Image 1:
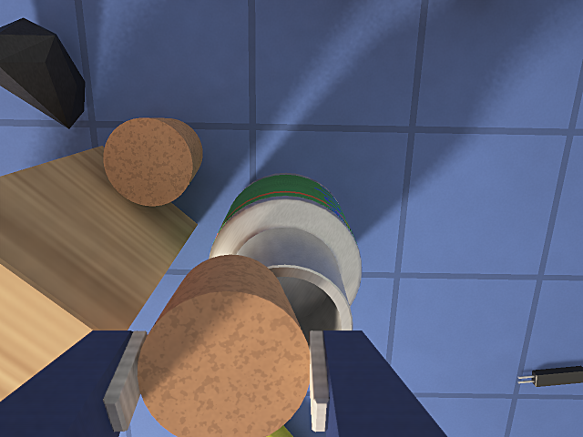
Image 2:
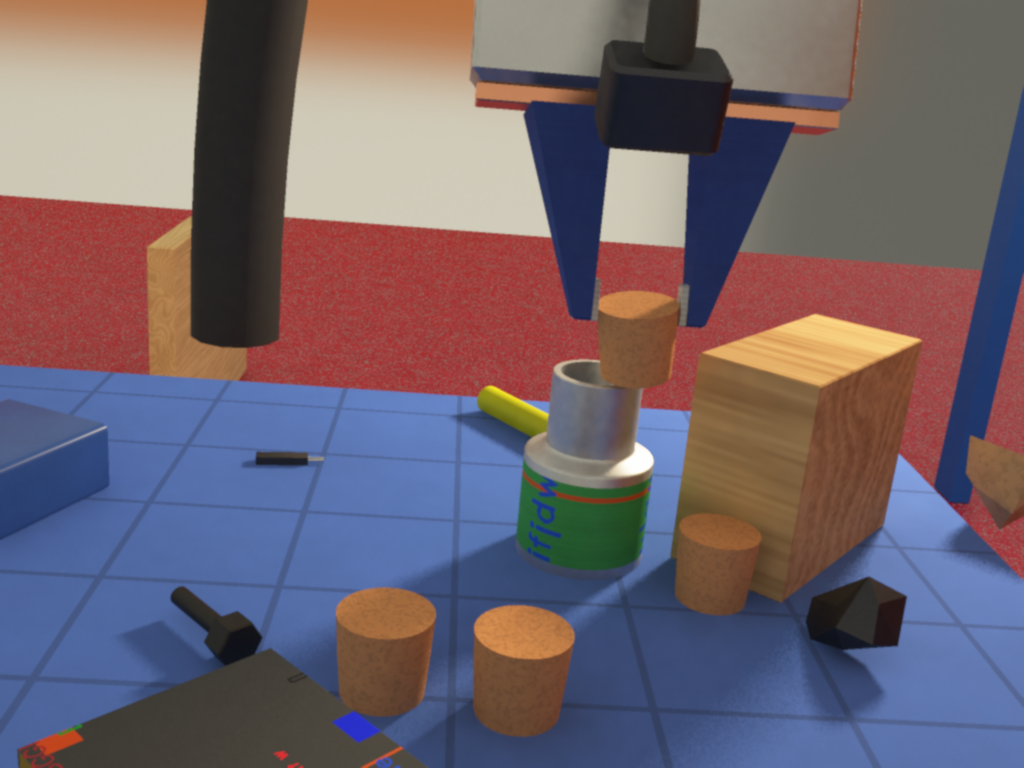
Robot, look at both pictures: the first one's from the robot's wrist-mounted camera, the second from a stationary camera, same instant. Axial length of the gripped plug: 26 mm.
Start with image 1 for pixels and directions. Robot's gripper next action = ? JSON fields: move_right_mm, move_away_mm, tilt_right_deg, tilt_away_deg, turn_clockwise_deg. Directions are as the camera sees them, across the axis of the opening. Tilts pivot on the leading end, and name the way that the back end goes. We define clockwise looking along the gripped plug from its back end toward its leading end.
{"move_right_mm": 12.8, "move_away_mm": 5.7, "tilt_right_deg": -5, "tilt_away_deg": 6, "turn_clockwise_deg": 0}
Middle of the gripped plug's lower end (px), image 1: (230, 307)
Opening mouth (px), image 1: (284, 328)
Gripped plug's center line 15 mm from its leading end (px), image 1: (228, 340)
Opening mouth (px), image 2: (598, 373)
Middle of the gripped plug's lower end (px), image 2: (635, 374)
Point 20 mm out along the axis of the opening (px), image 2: (604, 319)
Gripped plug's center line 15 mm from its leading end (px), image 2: (636, 334)
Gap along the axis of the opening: 2.9 mm
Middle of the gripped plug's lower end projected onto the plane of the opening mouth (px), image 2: (634, 381)
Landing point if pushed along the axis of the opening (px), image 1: (232, 300)
